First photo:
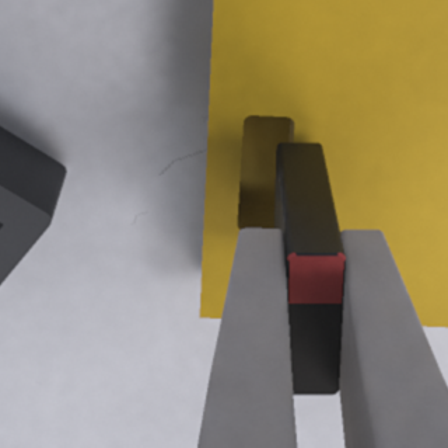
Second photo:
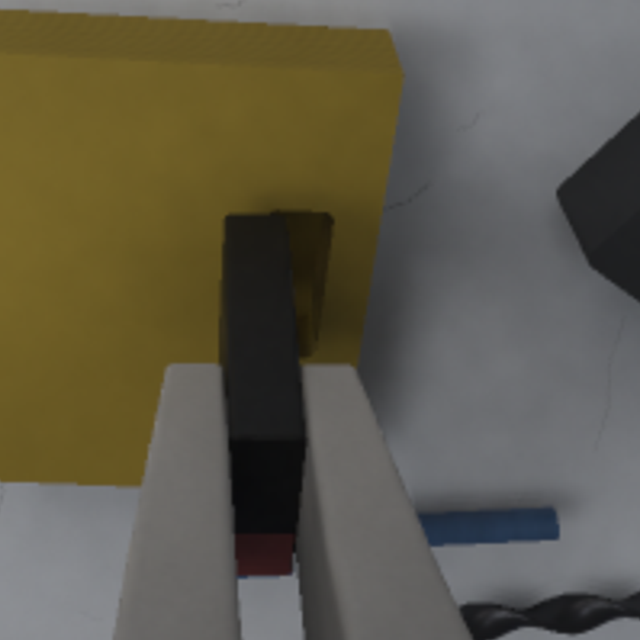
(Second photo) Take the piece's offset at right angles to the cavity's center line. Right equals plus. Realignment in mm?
4.6 mm
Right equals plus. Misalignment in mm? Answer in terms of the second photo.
-4.6 mm
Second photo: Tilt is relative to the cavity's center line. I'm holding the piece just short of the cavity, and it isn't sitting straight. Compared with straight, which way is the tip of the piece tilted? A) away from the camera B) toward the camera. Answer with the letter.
B
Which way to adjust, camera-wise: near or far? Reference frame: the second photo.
Far.
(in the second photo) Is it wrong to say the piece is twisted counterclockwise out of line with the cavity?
No
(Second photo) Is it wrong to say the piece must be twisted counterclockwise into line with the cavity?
Yes
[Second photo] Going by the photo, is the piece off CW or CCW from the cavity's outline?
It's off 2° CCW.
